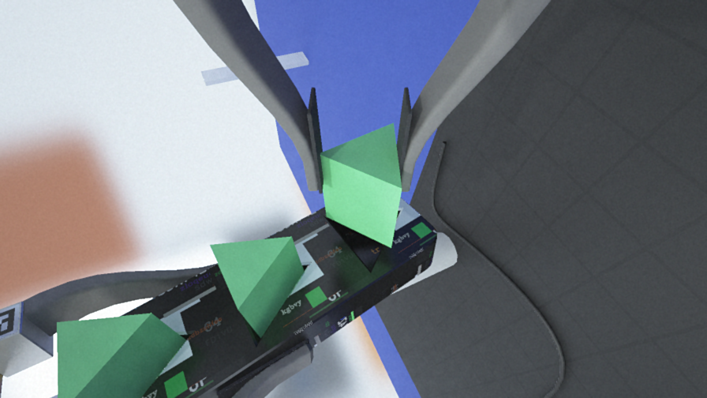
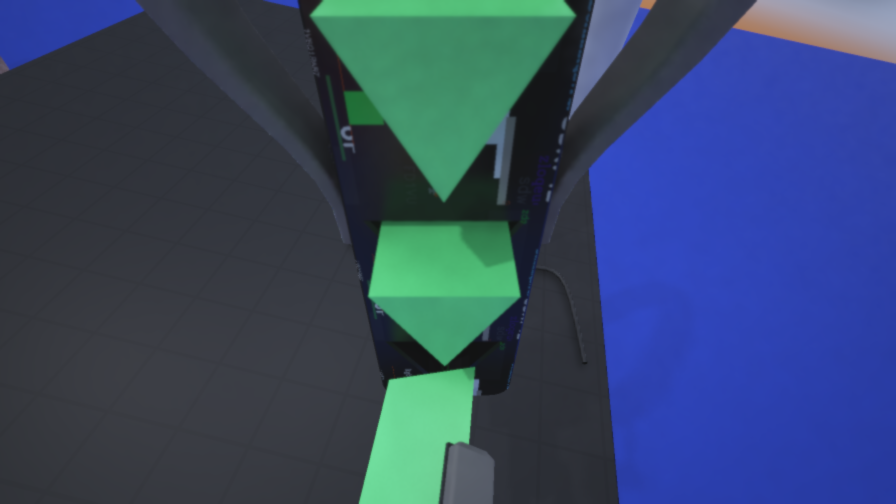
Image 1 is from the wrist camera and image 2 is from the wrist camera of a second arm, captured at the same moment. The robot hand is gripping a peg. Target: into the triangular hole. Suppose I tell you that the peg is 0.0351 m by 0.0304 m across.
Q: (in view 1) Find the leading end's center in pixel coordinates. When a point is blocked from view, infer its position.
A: [367, 216]
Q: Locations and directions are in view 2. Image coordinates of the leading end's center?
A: [442, 387]
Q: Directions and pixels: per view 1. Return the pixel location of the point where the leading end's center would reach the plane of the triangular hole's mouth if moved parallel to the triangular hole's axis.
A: [368, 229]
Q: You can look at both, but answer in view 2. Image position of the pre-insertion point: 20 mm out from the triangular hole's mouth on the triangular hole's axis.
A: [445, 409]
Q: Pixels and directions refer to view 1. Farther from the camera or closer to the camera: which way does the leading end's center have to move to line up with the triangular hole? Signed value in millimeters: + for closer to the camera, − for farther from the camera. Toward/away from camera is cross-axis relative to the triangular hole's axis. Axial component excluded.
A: -0.1
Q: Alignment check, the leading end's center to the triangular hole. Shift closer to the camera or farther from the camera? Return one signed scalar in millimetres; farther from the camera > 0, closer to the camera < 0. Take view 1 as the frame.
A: +0.1
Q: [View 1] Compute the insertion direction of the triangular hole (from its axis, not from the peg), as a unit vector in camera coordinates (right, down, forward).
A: [0.07, 0.67, 0.74]
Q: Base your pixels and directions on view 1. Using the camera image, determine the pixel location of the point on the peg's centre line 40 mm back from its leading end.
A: [370, 158]
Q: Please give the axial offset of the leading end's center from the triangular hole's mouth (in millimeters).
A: 10.9 mm
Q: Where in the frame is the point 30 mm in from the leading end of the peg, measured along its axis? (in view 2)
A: [430, 473]
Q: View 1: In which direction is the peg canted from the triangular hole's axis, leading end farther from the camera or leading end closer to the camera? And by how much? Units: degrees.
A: farther, 6°
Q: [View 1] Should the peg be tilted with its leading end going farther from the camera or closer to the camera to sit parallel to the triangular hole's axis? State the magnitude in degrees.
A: closer, 6°
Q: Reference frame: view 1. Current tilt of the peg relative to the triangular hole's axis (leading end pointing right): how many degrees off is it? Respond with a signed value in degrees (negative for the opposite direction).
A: -3
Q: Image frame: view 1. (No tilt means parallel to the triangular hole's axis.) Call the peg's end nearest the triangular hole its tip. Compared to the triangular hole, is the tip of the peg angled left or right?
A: Left.
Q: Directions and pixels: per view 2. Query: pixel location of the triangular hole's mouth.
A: [445, 360]
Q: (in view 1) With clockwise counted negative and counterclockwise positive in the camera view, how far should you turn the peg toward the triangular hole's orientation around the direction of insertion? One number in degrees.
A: -26°
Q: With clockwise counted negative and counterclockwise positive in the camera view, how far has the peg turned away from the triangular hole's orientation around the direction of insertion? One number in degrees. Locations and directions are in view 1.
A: +26°
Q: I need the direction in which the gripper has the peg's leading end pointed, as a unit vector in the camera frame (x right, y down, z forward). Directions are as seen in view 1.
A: [0.01, 0.59, 0.81]
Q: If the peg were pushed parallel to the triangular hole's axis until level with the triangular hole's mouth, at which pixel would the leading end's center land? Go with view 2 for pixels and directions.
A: [442, 361]
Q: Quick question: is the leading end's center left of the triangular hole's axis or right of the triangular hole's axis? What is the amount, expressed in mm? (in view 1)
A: right, 1.6 mm
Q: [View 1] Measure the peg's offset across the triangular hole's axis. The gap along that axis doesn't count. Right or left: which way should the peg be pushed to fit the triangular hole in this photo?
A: It should be pushed to the left.
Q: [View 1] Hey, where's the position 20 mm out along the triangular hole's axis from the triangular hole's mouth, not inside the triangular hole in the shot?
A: [363, 203]
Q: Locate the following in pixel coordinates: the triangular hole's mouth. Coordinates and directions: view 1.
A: [365, 229]
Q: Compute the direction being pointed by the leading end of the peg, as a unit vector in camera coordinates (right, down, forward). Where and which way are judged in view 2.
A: [0.12, -0.69, 0.71]
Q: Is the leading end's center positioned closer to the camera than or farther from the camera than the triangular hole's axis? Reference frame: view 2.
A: farther
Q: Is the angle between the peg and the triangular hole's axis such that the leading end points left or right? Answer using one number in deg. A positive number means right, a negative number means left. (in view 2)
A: +7
